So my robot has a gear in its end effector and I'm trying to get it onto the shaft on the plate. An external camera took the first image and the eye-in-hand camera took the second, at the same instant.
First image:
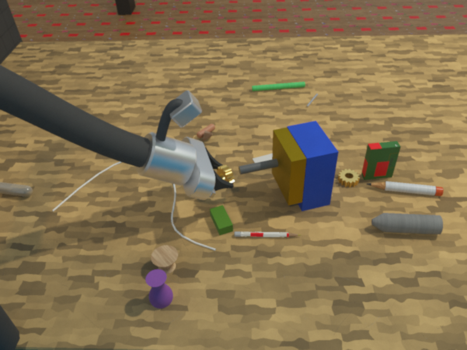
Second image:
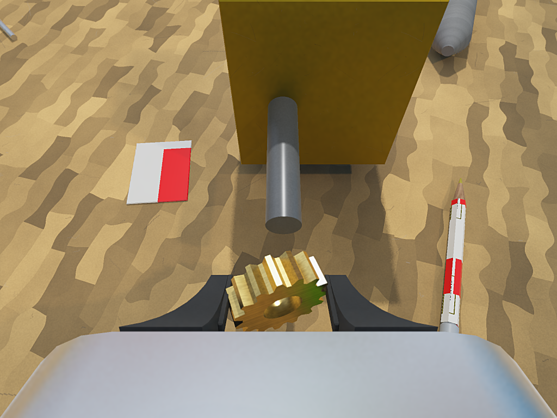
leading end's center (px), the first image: (228, 175)
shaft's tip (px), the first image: (239, 170)
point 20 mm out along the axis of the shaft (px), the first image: (227, 173)
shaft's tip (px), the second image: (283, 225)
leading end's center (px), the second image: (272, 280)
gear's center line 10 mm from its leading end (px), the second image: (281, 304)
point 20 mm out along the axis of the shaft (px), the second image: (284, 277)
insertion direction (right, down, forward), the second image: [0.00, -0.85, 0.53]
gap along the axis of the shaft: 18 mm
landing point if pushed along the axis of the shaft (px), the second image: (272, 236)
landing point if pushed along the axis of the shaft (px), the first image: (239, 172)
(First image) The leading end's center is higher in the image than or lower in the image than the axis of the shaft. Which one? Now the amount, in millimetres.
lower, 4 mm
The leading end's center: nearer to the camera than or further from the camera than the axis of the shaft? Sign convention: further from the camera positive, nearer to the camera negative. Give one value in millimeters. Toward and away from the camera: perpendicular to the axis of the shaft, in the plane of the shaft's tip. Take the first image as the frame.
9
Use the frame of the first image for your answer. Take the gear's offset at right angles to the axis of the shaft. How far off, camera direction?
9 mm too far from the camera.
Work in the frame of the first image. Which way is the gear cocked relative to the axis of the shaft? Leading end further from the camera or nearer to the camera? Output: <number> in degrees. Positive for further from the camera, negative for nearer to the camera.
20
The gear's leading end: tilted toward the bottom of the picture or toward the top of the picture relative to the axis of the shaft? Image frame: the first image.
up
